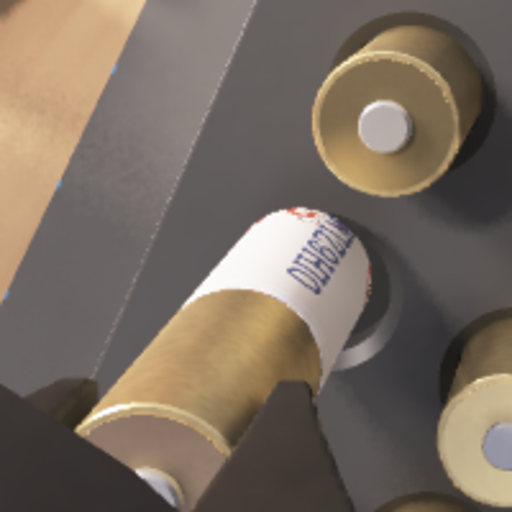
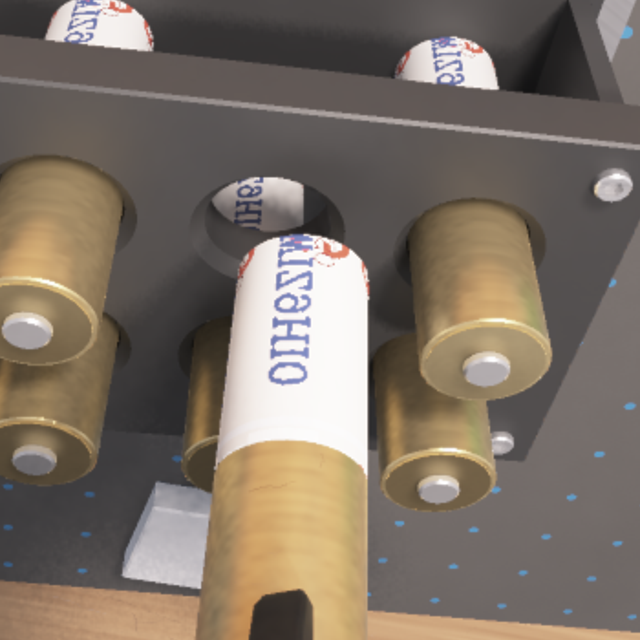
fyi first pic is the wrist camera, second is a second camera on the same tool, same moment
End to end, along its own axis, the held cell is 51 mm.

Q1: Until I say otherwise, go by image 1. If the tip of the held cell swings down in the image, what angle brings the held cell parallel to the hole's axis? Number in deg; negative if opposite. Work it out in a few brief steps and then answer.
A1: Tip at [303, 274]
30 mm back along its center line: [225, 388]
If it were straight, that would be at [225, 375]
The difference has a component of 12.7 px down in the image
At about 11.27 px/mm, that's 12.7 / 11.27 = 1.1 mm
Its back end leans asin(1.1 / 30) = 2° that way, so its tip points up in the image
Answer: 2
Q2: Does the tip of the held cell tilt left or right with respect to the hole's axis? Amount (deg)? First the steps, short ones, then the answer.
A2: Tip at [303, 274]
30 mm back along its center line: [225, 388]
If it were straight, that would be at [225, 375]
The difference has a component of 0.8 px left
At about 11.82 px/mm, that's 0.8 / 11.82 = 0.1 mm
Its back end leans asin(0.1 / 30) = 0° that way
Answer: 0°
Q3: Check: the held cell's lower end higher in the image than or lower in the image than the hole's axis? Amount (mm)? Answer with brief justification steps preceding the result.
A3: Tip at [303, 274], hole at [320, 292]
Gap along the axis ≈ 7.9 mm
Pushed straight in, it lands at [319, 253]
Its miss has a component of 39.4 px up in the image
Scale that way ≈ 8.84 px/mm
Offset = 39.4 / 8.84 = 4.5 mm
Answer: higher, 4.5 mm
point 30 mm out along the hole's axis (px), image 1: [251, 391]
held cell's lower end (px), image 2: [303, 276]
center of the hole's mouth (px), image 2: [267, 232]
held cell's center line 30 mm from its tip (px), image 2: [287, 532]
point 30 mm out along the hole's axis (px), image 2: [256, 461]
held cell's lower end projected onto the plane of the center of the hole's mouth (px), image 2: [303, 224]
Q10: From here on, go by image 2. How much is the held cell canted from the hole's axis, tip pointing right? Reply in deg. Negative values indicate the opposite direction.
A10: 2
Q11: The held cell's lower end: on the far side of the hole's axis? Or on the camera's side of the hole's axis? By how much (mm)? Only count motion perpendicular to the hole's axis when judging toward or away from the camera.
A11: camera's side, 1.5 mm
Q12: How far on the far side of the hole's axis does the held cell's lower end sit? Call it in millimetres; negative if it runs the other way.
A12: -1.5
